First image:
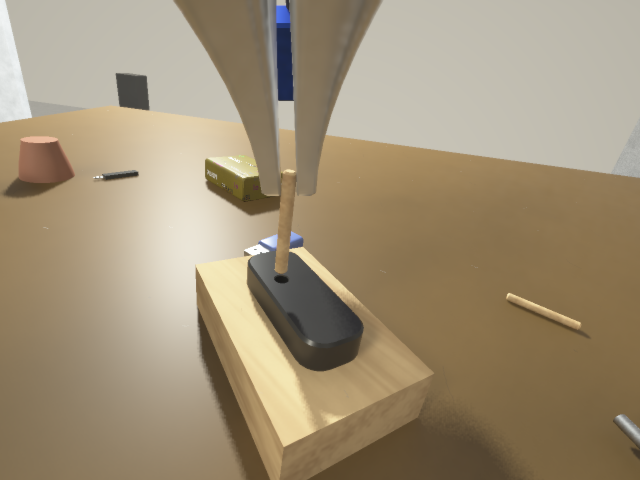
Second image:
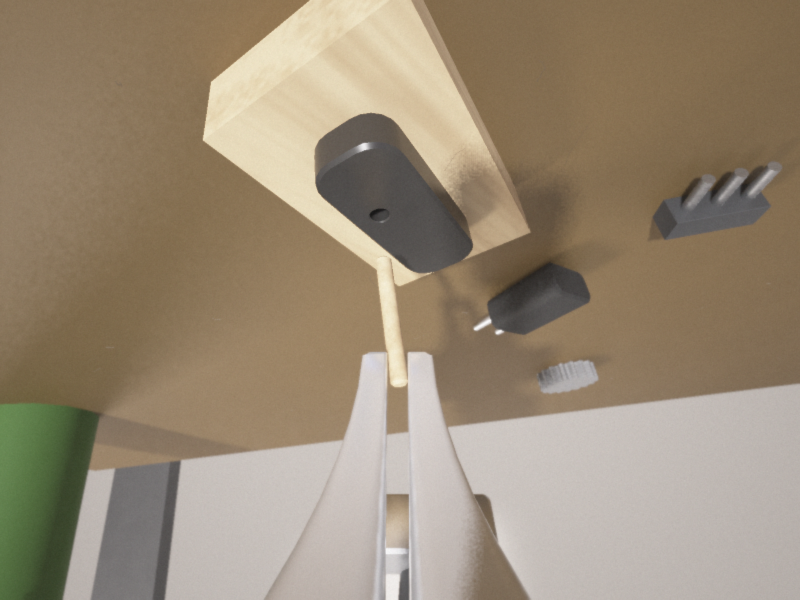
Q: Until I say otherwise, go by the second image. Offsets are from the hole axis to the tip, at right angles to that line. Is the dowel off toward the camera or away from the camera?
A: away from the camera
